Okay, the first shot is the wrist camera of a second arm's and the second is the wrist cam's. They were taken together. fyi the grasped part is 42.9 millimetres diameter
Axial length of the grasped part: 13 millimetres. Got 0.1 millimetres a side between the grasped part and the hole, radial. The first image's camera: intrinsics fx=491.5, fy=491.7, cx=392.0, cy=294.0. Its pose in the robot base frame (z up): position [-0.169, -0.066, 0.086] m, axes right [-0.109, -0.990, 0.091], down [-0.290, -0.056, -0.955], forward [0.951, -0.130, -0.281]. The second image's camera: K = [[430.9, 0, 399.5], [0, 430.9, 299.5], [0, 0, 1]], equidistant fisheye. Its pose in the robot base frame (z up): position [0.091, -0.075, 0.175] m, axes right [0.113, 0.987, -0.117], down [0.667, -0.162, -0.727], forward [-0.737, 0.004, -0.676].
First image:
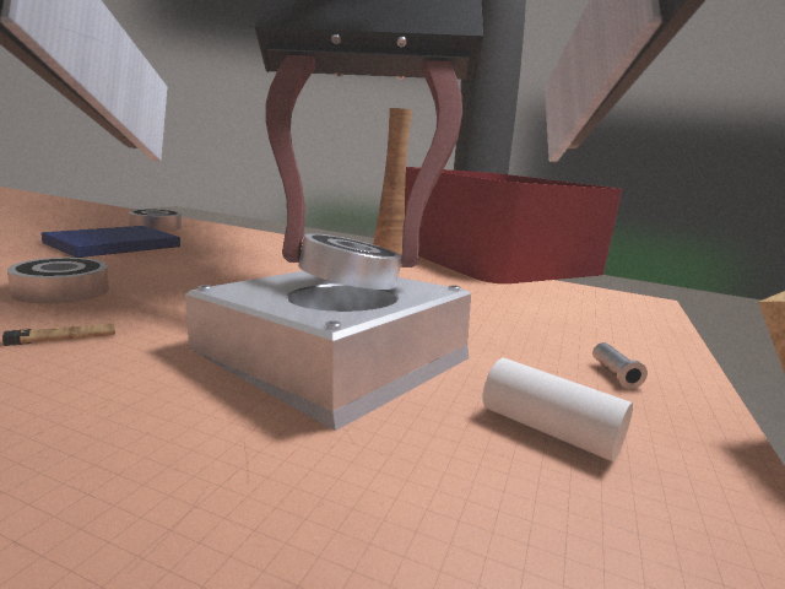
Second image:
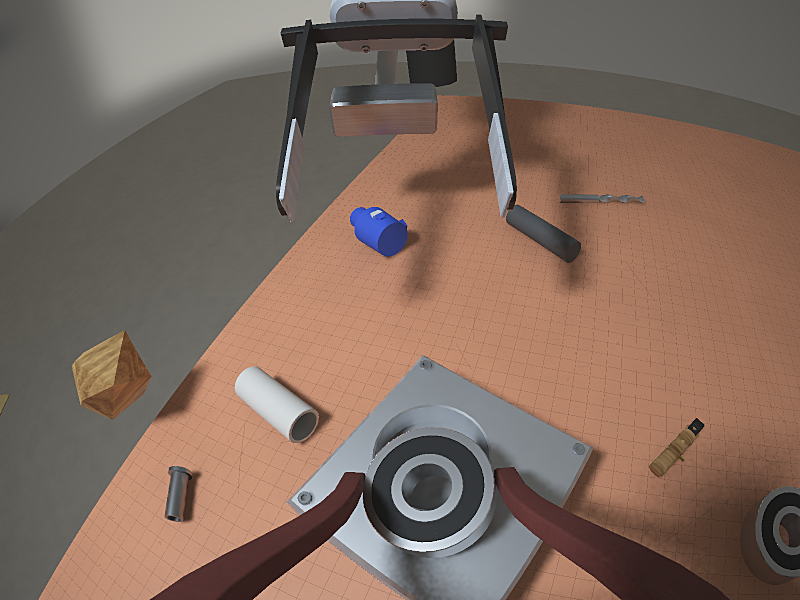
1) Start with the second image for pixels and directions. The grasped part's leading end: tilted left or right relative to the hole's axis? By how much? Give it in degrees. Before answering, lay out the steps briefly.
Leading end at (434, 497)
10 mm back along its center line: (428, 489)
If it were straight, that would be at (434, 488)
The difference has a component of 6.0 px left
At about 3.12 px/mm, that's 6.0 / 3.12 = 1.9 mm
Its tail end leans asin(1.9 / 10) = 11° that way, so its leading end points right
Final answer: Right, 11°

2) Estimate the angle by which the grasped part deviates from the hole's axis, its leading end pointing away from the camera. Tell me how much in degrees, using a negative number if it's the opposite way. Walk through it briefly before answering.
Leading end at (434, 497)
10 mm back along its center line: (428, 489)
If it were straight, that would be at (434, 488)
The difference has a component of 1.2 px towards the camera
At about 2.85 px/mm, that's 1.2 / 2.85 = 0.4 mm
Its tail end leans asin(0.4 / 10) = 2° that way, so its leading end points away from the camera
Final answer: +2

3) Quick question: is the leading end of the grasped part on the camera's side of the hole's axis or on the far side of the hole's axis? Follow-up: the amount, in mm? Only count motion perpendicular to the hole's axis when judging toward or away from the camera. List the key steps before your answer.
The second image: leading end at (434, 497), hole at (432, 455)
The first image: leading end at (347, 274), hole at (343, 296)
Let g be the gap along the axis, d the offset away from the second image's camera, and s the offset to the right in the second image
s ≈ 1.1 mm
In the second image it looks -15.0 mm out along the axis: 0.4 g + 0.92 d - 0.01 s = -15.0
In the first image it looks 9.2 mm out along the axis: 0.97 g - 0.24 d + 0.04 s = 9.2
Solving: g = 4.9 mm, d = -18.4 mm
Final answer: Camera's side, 18.4 mm
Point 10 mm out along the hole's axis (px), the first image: (343, 271)
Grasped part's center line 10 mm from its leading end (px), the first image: (352, 252)
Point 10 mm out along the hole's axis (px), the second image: (432, 443)
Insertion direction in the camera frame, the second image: [0.06, 0.70, 0.71]
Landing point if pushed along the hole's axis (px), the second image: (434, 501)
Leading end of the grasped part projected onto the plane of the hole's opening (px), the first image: (347, 285)

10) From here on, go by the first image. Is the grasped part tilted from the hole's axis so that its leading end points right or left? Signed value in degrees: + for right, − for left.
-11

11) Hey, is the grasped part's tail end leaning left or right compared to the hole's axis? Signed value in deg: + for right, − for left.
+11
